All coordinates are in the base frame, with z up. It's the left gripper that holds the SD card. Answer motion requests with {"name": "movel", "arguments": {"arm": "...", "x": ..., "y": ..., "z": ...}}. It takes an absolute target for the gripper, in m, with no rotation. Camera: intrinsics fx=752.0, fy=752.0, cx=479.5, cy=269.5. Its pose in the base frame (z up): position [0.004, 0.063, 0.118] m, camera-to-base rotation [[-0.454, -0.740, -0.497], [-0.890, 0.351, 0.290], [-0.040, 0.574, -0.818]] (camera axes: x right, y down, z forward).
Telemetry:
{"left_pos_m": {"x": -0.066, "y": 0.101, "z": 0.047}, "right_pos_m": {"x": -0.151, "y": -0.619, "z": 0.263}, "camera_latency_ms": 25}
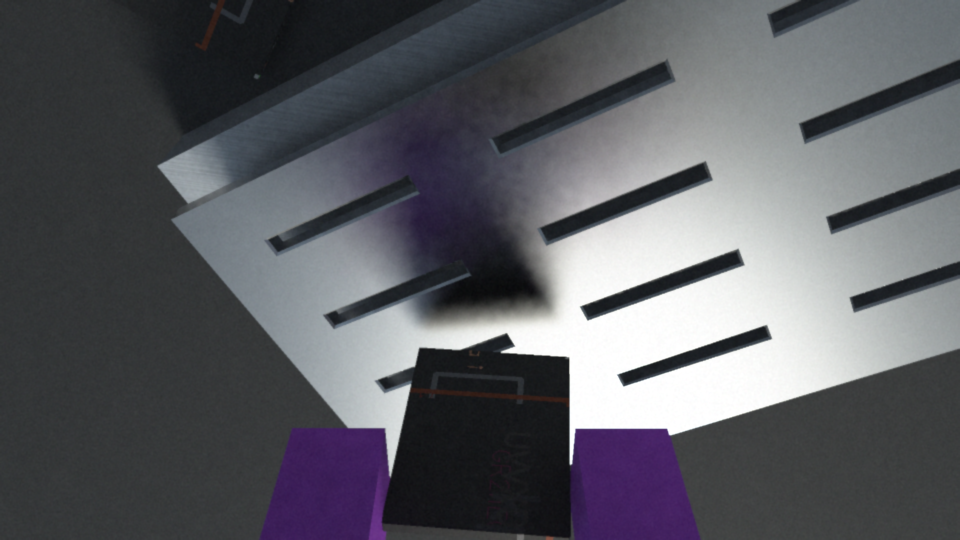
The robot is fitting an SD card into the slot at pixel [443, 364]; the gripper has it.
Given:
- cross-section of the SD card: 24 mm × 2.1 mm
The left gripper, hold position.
{"name": "movel", "arguments": {"arm": "left", "x": -0.066, "y": 0.101, "z": 0.047}}
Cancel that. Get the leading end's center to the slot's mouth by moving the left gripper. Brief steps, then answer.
Now at {"x": -0.066, "y": 0.101, "z": 0.047}
Move by {"x": -0.001, "y": 0.010, "z": -0.003}
x: -0.066 - 0.001 = -0.067
y: 0.101 + 0.010 = 0.111
z: 0.047 - 0.003 = 0.044
=> {"name": "movel", "arguments": {"arm": "left", "x": -0.067, "y": 0.111, "z": 0.044}}
